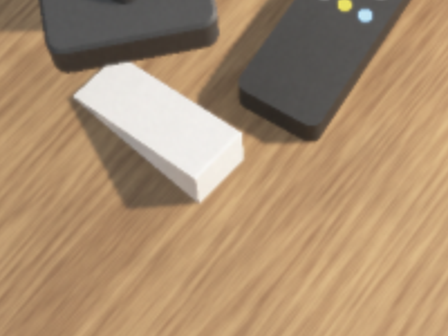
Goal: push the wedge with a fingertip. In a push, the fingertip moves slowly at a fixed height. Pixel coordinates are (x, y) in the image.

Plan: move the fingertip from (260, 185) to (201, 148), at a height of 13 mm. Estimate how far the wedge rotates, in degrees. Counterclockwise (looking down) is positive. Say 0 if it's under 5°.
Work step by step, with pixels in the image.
In the image, it goes mostly left.
The center of mass is at (173, 133).
The push's line passes through the center of mass.
Pushing left, through the center of mass, slides it with almost no turn.
Answer: 0
